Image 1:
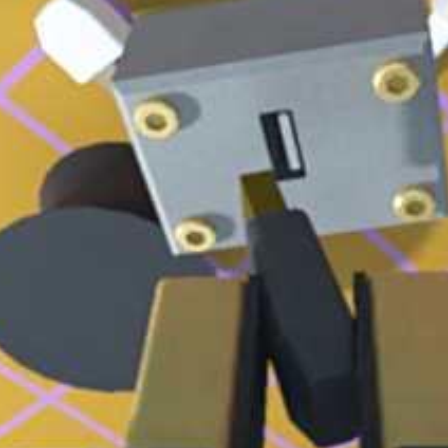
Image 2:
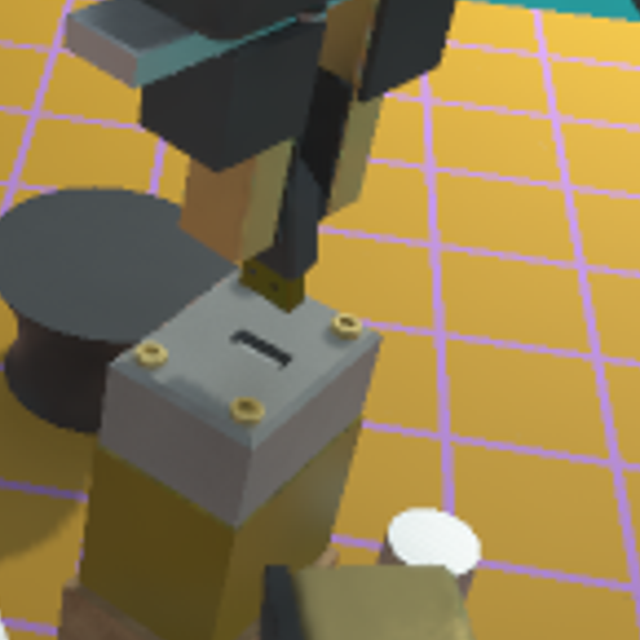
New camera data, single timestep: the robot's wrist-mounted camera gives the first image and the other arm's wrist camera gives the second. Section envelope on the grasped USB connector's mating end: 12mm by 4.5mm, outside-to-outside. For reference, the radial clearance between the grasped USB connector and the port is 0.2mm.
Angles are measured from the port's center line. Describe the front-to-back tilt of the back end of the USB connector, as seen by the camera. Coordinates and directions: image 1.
Leaning toward the camera
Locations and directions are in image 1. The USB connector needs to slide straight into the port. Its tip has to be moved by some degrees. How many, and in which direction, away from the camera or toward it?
4 degrees, toward the camera.
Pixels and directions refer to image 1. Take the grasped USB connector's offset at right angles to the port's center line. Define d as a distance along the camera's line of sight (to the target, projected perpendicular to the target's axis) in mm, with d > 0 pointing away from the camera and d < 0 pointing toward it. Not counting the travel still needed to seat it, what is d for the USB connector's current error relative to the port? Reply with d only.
2.8
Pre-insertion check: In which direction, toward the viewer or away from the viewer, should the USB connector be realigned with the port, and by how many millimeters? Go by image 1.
Toward the viewer, 2.8 mm
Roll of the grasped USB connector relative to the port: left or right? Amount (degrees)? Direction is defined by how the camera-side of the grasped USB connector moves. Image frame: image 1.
right, 8 degrees
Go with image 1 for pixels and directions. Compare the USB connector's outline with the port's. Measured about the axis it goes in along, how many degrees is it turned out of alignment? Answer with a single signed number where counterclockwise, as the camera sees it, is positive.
-8 degrees
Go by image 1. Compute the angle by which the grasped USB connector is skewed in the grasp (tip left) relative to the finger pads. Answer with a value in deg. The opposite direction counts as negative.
16
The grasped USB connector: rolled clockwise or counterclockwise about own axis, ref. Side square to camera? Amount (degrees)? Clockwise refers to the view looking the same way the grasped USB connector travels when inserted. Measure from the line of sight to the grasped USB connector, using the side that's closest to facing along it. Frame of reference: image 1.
clockwise, 12 degrees
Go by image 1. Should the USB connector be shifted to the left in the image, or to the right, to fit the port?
It should be shifted to the right.
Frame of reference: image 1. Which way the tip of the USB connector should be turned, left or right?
It should be turned to the right.
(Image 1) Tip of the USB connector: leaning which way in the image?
Left
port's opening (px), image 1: (283, 146)
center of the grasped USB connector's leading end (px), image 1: (258, 207)
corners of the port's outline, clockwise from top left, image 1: (257, 113), (291, 108), (307, 177), (275, 182)
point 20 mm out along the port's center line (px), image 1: (278, 238)
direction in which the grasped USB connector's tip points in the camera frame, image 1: [-0.26, -0.52, 0.82]
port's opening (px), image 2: (261, 348)
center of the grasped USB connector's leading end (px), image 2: (272, 292)
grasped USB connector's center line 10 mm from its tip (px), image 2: (272, 256)
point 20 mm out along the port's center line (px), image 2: (279, 264)
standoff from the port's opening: 10.6 mm
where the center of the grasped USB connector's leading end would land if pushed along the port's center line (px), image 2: (263, 335)
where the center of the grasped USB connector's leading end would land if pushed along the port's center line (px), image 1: (262, 161)
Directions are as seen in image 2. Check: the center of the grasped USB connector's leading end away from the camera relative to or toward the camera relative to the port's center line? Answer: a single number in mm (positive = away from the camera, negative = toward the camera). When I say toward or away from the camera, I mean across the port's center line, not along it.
4.0
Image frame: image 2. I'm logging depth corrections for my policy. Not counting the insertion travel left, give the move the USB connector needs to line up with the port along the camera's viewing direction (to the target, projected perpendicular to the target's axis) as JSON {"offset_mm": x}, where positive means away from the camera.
{"offset_mm": -4.0}
